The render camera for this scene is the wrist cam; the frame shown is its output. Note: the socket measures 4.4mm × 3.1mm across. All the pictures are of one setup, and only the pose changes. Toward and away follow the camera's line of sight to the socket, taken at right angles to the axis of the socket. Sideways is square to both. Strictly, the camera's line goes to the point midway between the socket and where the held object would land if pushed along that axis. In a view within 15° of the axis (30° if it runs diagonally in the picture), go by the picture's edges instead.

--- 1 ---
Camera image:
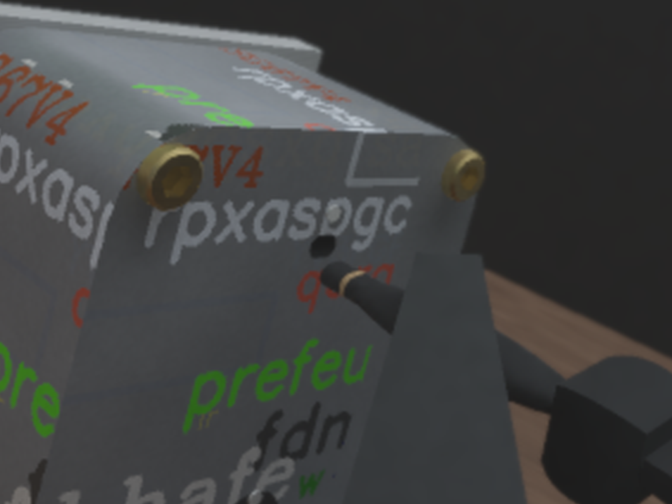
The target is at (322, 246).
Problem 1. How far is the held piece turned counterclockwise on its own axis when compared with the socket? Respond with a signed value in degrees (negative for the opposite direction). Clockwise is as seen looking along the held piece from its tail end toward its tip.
9
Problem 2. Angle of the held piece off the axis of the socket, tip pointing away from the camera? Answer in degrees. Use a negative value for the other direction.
-2
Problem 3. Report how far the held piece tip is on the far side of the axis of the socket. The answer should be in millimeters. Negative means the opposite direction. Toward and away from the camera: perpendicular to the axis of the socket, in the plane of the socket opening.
-5.6
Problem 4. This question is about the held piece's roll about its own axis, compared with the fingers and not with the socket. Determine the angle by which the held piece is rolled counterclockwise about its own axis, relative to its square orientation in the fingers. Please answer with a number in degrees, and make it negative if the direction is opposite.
-11
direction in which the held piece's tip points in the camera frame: [-0.79, -0.29, 0.55]
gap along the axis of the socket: 8.0 mm

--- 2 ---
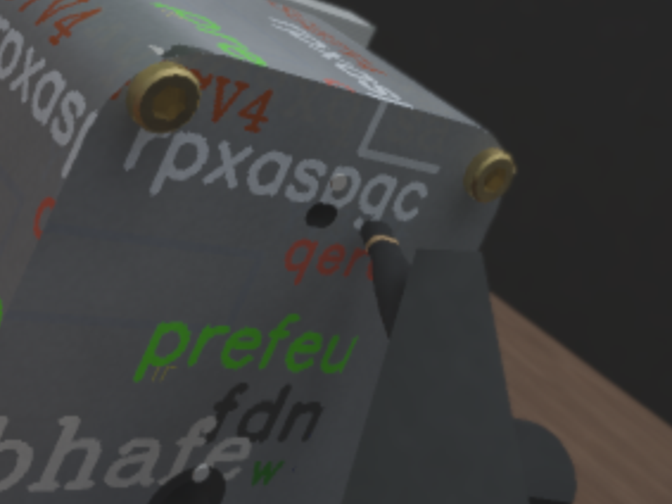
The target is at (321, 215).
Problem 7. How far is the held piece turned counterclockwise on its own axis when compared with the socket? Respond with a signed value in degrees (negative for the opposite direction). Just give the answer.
1
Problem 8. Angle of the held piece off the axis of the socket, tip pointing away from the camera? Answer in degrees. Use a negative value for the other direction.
9
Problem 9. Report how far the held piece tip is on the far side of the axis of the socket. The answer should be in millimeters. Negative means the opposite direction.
7.5
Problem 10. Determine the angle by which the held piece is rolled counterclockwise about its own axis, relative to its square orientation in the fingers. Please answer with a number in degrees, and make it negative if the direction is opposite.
-28
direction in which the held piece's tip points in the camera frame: [-0.37, -0.49, 0.79]
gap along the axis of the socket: 0.7 mm

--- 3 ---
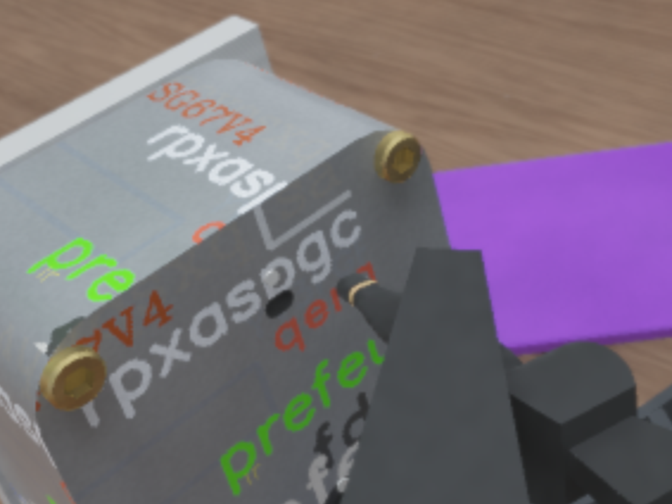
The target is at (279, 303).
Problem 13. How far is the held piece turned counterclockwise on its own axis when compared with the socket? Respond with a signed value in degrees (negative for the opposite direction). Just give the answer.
-14
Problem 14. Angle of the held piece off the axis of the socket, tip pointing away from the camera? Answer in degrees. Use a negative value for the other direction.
9
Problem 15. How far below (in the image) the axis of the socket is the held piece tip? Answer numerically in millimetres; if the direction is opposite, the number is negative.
-6.3
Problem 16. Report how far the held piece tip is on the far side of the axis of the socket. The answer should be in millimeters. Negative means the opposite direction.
-4.9
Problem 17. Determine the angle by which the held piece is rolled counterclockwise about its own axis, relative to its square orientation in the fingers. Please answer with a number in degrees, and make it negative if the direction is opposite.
1
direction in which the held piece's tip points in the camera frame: [-0.62, -0.18, 0.77]
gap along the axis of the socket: 13.4 mm

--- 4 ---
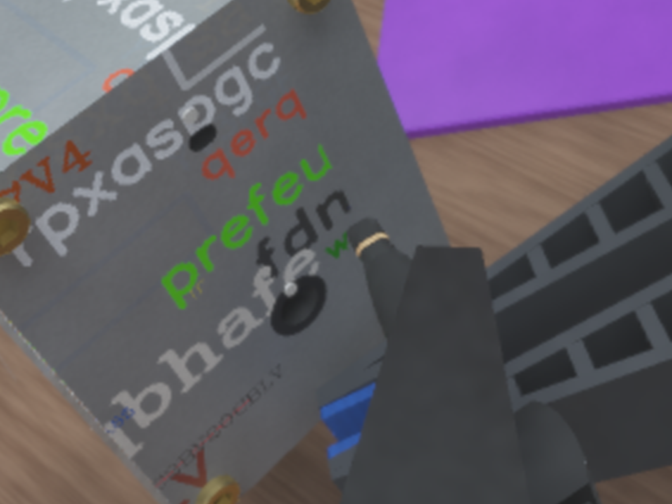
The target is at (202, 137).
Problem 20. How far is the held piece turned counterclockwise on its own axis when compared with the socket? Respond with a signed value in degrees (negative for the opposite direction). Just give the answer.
1
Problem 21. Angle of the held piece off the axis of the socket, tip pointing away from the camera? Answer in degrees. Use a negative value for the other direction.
6
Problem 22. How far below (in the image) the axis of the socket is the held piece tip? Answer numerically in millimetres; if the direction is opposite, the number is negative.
-2.4
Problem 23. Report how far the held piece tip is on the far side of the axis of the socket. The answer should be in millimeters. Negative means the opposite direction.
1.2
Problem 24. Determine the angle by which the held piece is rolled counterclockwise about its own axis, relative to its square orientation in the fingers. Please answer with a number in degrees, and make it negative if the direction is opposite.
24
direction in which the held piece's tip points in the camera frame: [-0.49, -0.52, 0.70]
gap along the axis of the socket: 29.7 mm

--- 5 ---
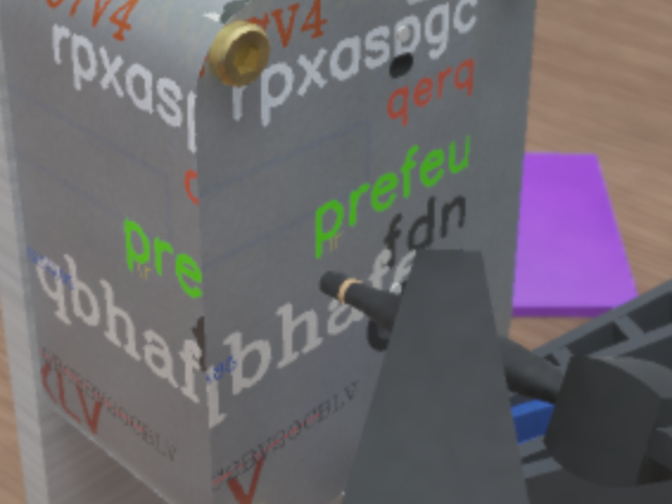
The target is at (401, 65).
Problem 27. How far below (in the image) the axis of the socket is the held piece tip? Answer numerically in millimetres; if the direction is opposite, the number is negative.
26.8
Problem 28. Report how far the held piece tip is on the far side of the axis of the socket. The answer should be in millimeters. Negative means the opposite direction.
-5.4
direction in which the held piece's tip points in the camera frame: [-0.80, -0.23, 0.55]
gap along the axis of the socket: 9.5 mm

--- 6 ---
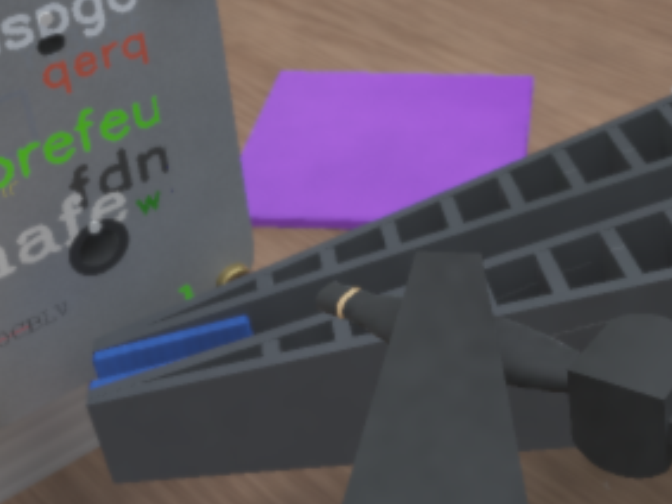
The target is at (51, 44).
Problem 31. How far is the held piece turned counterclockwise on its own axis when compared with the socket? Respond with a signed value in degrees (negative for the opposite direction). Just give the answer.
-3
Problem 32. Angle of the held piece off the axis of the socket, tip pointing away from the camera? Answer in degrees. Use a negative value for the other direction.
-2
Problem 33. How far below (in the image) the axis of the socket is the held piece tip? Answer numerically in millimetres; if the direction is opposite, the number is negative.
3.1
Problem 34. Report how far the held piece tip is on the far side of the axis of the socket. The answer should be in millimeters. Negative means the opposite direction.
4.5
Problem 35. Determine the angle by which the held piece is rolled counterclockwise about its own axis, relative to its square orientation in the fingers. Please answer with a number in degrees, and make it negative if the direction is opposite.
3
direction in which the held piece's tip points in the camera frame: [-0.85, -0.14, 0.51]
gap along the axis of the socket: 70.0 mm

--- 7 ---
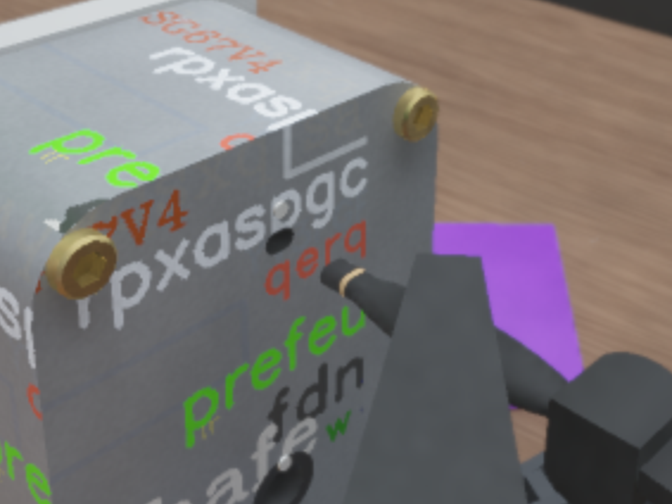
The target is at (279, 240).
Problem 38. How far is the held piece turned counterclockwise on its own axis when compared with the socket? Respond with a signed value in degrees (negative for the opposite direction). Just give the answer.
0
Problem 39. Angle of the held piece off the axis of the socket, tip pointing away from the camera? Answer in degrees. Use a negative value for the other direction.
0
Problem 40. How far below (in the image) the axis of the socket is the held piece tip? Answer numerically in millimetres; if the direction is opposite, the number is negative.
0.0
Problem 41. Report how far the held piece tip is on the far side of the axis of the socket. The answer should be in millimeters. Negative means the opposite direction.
0.0
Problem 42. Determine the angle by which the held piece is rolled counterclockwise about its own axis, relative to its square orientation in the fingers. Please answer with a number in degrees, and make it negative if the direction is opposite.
0
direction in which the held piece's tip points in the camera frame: [-0.78, -0.30, 0.55]
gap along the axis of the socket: 9.0 mm
